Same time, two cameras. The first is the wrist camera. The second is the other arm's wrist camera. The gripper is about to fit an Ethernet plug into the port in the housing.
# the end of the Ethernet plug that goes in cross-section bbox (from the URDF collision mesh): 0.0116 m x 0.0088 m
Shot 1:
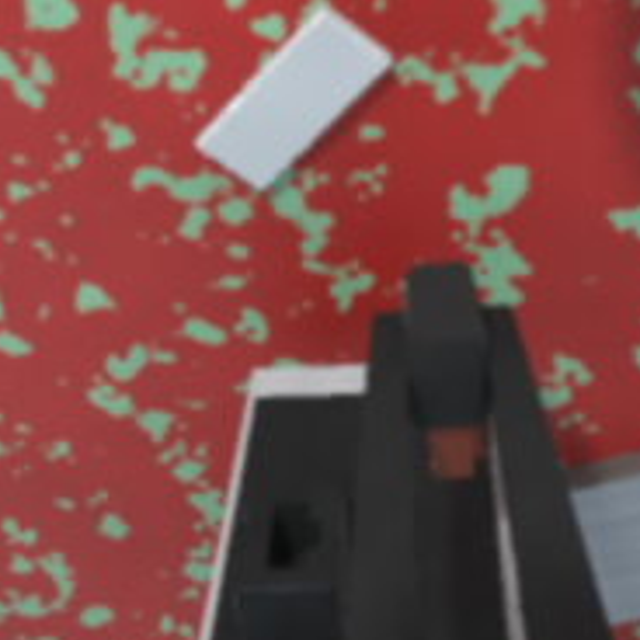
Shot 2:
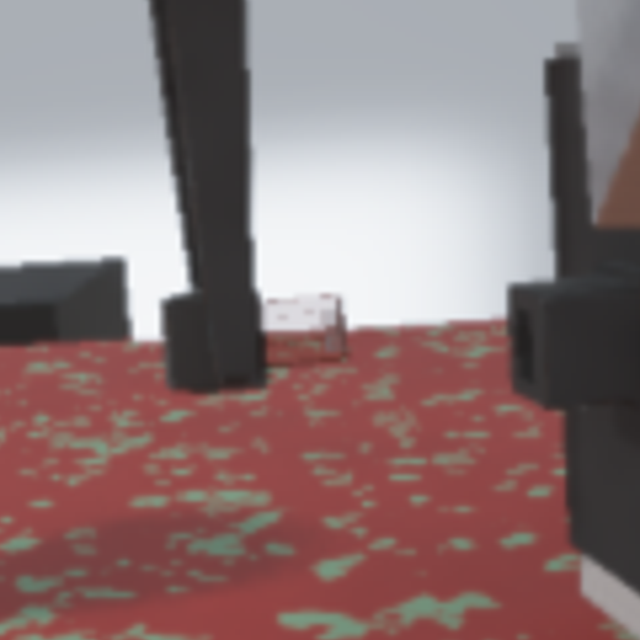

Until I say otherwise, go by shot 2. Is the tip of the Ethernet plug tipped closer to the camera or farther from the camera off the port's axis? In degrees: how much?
0°
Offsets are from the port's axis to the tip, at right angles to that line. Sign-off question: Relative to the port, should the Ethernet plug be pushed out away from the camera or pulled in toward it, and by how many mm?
In toward the camera, 29.4 mm
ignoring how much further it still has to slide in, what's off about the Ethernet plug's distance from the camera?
it's too far
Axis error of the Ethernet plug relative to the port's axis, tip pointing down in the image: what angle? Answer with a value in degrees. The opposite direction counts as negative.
0
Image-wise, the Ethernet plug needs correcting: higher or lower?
Lower
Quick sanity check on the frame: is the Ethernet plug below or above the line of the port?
Above
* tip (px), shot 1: (450, 446)
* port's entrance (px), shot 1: (289, 534)
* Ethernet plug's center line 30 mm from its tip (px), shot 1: (442, 309)
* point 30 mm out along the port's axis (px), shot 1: (270, 414)
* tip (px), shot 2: (342, 326)
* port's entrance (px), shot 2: (525, 345)
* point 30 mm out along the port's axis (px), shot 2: (345, 364)
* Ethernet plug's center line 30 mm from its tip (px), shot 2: (176, 343)
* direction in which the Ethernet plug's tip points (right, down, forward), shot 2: [0.99, -0.10, 0.11]
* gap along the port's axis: 23.3 mm
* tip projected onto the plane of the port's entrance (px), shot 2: (468, 313)
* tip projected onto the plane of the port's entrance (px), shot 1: (455, 538)
